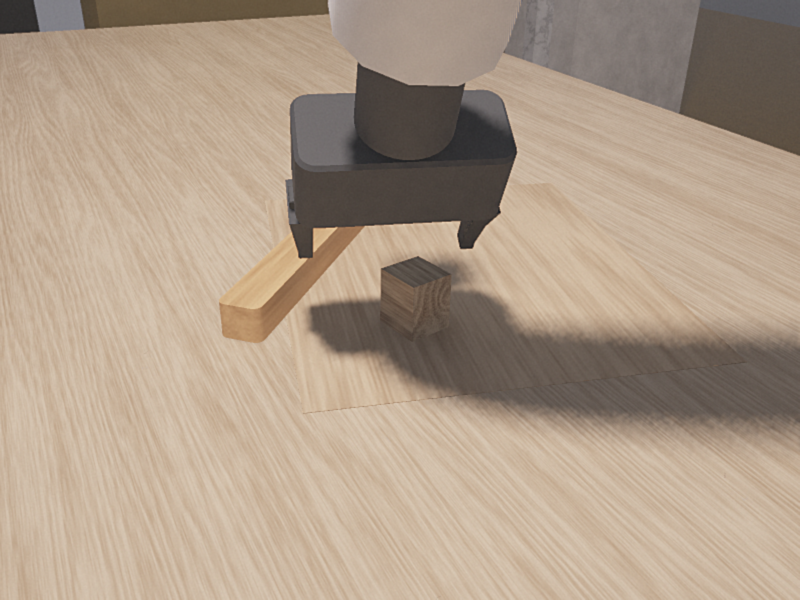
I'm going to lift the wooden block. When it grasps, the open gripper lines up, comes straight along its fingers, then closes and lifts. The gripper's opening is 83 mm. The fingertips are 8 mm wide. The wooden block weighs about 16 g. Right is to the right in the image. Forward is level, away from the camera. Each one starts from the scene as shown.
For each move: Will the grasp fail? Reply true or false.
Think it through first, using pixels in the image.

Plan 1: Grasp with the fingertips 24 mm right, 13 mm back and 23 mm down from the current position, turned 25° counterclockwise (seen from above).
Open fingertips: (366, 313) and (484, 275)
Their height above the table: 21 mm
Way in: clear.
The fingers overlap it by 16 mm from their tips.
Width at the pads: 27 mm
Once gripped, the pads press on it head-on.
Weight: about 16 g
Center of mass: (415, 298)
The pads can hold that.
Answer: false

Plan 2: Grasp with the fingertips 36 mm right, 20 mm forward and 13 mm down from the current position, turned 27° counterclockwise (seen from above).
Open fingertips: (391, 270) and (498, 236)
Their height above the table: 31 mm
Way in: a finger hits the wooden block at (389, 273).
Answer: true

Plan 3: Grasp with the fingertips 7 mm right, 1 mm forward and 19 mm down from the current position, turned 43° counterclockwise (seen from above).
Open fingertips: (350, 302) and (438, 251)
Their height above the table: 25 mm
Way in: clear.
The fingers overlap it by 12 mm from their tips.
Width at the pads: 29 mm
Once gripped, the pads press on it about 10° from head-on.
Weight: about 16 g
Center of mass: (415, 298)
The pads can hold that.
Answer: false

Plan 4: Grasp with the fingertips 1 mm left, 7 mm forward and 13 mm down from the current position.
Open fingertips: (312, 265) and (453, 256)
Their height above the table: 31 mm
Way in: clear.
The fingers overlap it by 6 mm from their tips.
They meet a corner or a slope.
That's too steep for friction to hold.
Answer: true

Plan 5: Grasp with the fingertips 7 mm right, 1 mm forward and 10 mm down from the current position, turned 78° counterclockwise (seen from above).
Open fingertips: (394, 296) and (401, 232)
Their height above the table: 34 mm
Way in: clear.
The fingers overlap it by 2 mm from their tips.
They meet a corner or a slope.
That's too steep for friction to hold.
Answer: true

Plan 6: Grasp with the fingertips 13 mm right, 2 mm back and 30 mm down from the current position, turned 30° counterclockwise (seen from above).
Open fingertips: (351, 316) and (460, 274)
Their height above the table: 14 mm
Way in: clear.
The fingers overlap it by 25 mm from their tips.
Width at the pads: 27 mm
Once gripped, the pads press on it head-on.
Weight: about 16 g
Center of mass: (415, 298)
The pads can hold that.
Answer: false

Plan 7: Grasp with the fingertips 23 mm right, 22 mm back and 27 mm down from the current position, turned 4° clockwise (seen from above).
Open fingertips: (352, 309) and (500, 304)
Their height above the table: 17 mm
Way in: clear.
The fingers overlap it by 19 mm from their tips.
They meet a corner or a slope.
That's too steep for friction to hold.
Answer: true

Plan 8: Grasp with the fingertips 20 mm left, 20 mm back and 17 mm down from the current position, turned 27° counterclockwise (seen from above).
Open fingertips: (282, 310) and (408, 269)
Their height above the table: 27 mm
Way in: a finger hits the wooden block at (420, 264).
Answer: true
